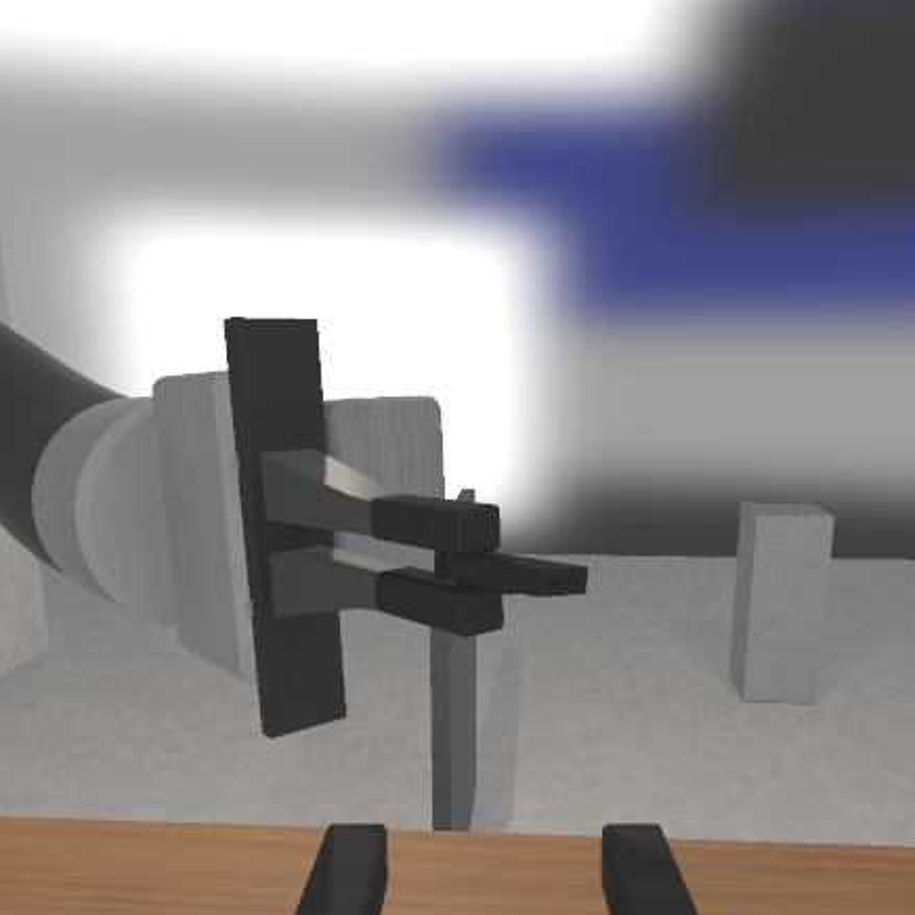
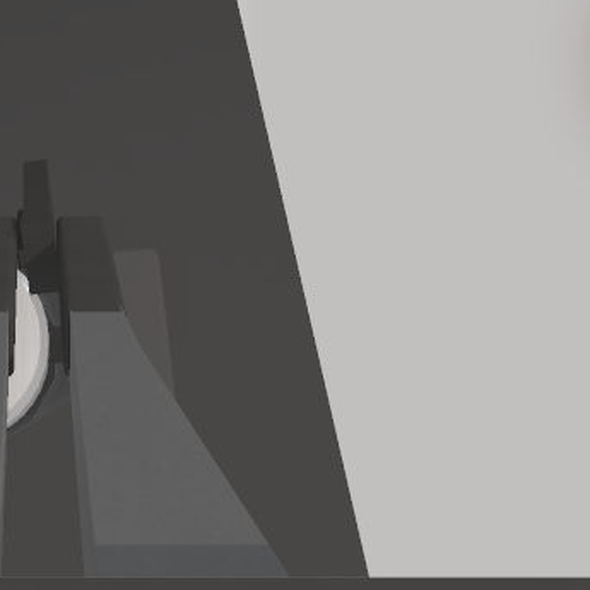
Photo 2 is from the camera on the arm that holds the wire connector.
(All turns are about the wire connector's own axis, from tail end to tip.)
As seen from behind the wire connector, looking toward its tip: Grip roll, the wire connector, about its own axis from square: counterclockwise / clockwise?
counterclockwise
